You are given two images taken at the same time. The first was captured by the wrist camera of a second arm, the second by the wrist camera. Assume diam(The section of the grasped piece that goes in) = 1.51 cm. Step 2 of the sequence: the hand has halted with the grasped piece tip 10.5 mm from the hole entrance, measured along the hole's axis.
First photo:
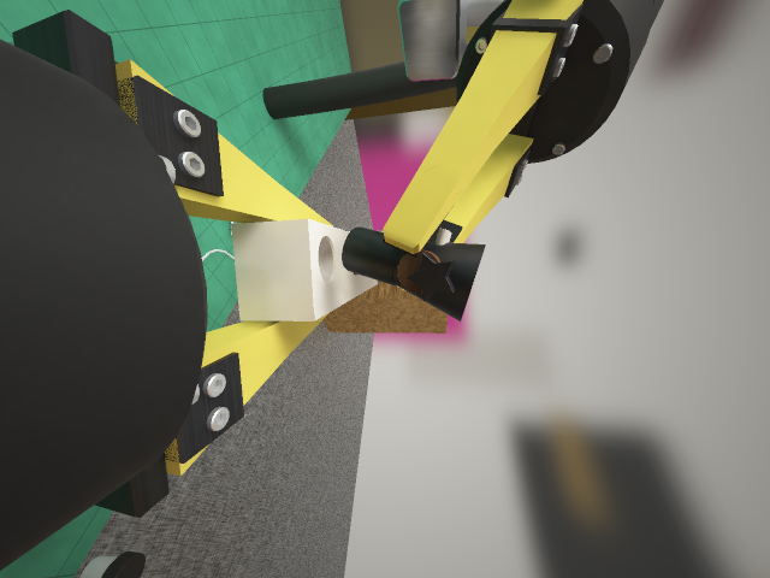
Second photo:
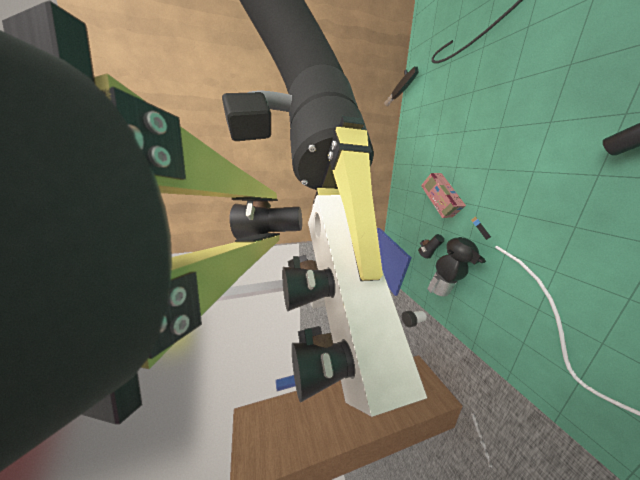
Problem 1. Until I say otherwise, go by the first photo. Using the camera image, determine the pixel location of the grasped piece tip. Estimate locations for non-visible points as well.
(353, 248)
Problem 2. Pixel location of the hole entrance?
(327, 259)
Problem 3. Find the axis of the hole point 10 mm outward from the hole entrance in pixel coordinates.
(355, 258)
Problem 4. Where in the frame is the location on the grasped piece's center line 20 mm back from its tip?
(409, 265)
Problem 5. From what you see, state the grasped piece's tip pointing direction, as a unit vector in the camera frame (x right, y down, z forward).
[-0.90, -0.30, 0.32]
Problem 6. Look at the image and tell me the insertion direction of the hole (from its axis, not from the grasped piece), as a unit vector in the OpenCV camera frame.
[-0.99, 0.02, 0.17]
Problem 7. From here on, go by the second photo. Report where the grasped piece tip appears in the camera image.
(300, 218)
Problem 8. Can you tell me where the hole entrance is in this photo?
(316, 225)
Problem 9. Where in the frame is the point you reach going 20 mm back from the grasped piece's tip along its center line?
(268, 220)
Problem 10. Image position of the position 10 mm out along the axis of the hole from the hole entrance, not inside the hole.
(301, 226)
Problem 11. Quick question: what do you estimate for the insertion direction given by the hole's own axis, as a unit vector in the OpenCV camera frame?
[0.96, -0.07, 0.27]
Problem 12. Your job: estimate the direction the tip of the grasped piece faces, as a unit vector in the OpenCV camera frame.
[1.00, -0.04, -0.09]
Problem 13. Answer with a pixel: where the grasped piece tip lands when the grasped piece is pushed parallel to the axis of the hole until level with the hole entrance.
(317, 217)
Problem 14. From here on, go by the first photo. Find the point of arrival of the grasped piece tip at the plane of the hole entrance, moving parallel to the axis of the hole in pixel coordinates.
(323, 250)
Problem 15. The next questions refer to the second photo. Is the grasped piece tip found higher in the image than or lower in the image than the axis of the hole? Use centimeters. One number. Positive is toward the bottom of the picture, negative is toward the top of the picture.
-0.5
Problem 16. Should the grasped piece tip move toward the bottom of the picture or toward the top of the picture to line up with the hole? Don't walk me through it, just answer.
down
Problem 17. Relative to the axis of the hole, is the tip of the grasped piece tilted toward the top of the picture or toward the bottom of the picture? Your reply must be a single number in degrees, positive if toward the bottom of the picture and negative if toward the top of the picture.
0
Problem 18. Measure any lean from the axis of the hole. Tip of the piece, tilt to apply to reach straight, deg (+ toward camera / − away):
-21°
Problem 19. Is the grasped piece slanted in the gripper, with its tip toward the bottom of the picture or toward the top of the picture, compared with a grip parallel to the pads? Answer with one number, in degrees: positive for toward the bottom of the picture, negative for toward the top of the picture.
-1
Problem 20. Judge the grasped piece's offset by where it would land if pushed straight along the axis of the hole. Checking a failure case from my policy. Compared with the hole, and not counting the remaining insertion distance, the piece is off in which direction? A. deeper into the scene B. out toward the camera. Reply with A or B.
B
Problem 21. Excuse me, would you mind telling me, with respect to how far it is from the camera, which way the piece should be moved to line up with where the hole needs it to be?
Farther from the camera
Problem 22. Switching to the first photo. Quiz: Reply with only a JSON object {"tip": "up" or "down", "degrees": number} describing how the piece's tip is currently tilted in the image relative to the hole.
{"tip": "up", "degrees": 17}
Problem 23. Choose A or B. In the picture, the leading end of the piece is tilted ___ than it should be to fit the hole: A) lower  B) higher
B
